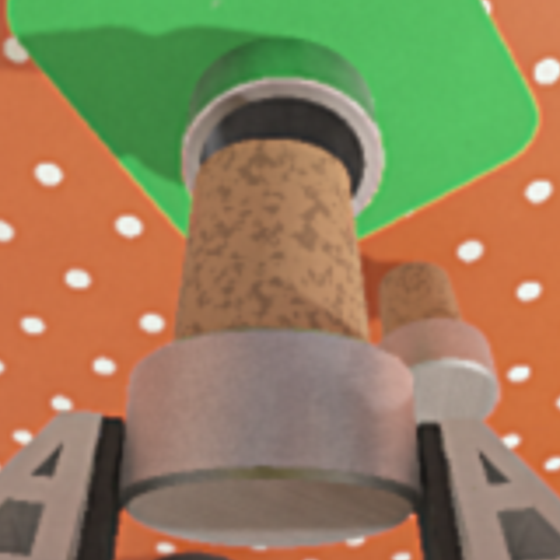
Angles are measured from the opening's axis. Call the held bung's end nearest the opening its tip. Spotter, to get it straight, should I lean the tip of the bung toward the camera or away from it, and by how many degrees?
Away from the camera, 18°
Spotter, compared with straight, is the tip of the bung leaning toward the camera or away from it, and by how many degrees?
Toward the camera, 18°
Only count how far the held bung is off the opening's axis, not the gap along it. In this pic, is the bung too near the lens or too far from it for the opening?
Too near
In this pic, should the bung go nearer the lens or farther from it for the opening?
Farther
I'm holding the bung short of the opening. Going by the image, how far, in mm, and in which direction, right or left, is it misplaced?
1.5 mm, left
